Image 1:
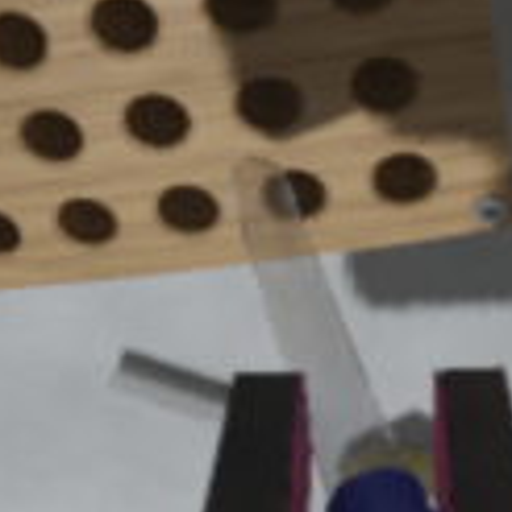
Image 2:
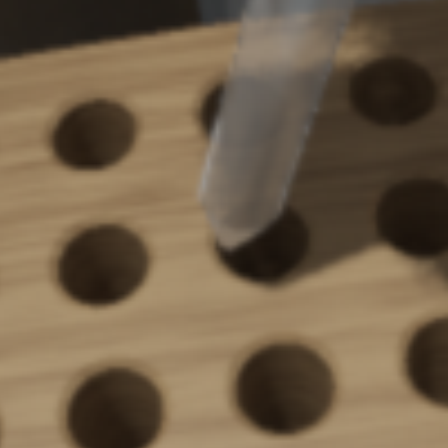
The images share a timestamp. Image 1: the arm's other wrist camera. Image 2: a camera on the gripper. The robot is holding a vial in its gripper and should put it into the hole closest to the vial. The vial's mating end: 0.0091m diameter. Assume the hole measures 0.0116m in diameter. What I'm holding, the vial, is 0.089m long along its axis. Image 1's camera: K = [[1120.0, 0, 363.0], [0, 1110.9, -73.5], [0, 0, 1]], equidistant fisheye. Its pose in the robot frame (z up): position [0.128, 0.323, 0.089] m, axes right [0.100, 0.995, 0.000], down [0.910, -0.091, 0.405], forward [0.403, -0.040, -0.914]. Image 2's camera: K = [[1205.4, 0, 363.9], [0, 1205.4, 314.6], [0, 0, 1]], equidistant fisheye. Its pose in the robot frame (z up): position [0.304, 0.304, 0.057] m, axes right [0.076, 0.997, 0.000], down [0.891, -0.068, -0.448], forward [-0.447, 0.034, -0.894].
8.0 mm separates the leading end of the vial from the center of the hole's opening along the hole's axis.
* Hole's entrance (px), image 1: (268, 107)
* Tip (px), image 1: (248, 159)
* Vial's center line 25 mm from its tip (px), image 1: (277, 241)
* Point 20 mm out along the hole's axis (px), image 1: (258, 178)
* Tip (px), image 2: (228, 240)
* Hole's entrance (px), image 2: (261, 236)
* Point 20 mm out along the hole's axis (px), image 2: (248, 141)
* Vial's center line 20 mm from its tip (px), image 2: (261, 127)
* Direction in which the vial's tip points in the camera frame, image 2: [-0.26, 0.52, 0.82]
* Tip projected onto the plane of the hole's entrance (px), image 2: (234, 273)
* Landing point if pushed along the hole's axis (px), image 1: (252, 132)
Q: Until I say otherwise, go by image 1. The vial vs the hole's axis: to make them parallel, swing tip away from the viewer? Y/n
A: No
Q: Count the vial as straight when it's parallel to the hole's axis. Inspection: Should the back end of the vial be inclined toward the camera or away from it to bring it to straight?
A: The back end should be inclined 8.5° away from the camera.
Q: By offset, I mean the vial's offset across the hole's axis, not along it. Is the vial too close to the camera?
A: No.
